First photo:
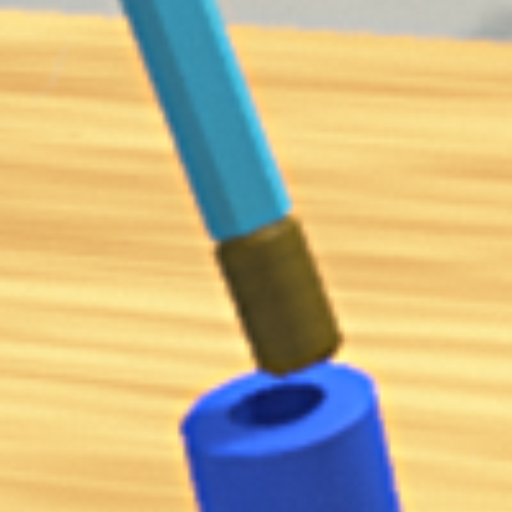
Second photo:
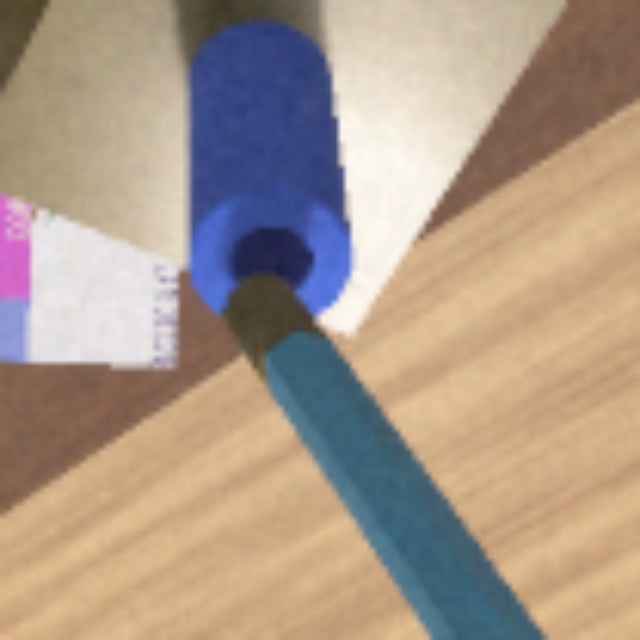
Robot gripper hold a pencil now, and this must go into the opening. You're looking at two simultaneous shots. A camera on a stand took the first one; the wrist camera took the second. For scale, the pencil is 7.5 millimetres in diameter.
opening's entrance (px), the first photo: (277, 404)
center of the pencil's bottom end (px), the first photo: (305, 366)
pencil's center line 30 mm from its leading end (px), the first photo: (179, 30)
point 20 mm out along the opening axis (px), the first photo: (229, 189)
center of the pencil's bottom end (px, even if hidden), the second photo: (255, 302)
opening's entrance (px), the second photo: (271, 262)
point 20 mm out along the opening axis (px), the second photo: (278, 378)
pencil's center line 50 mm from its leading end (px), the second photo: (453, 588)
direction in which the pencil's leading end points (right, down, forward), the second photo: [-0.30, -0.59, 0.75]
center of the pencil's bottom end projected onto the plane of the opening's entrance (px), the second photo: (255, 284)
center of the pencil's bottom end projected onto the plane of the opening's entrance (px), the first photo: (312, 401)
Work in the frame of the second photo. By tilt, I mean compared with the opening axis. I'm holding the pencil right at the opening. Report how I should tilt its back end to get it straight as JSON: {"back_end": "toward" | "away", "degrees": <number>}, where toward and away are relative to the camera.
{"back_end": "away", "degrees": 3}
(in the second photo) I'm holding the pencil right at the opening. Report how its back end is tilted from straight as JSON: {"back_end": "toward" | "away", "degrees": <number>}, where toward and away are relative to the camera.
{"back_end": "toward", "degrees": 3}
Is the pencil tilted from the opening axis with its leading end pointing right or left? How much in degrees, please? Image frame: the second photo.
left, 17°
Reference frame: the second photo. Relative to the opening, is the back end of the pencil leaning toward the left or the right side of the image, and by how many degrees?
Toward the right side, 17 degrees
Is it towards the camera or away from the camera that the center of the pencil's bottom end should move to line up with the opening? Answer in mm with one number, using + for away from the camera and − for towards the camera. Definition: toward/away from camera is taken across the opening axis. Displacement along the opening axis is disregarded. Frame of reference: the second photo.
-2
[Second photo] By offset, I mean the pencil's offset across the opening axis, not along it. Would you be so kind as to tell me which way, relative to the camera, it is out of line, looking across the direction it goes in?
Away from the camera
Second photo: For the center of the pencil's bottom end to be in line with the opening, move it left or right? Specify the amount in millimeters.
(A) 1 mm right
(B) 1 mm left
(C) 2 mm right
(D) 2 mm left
C
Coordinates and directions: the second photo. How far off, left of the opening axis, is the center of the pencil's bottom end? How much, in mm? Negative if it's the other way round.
2
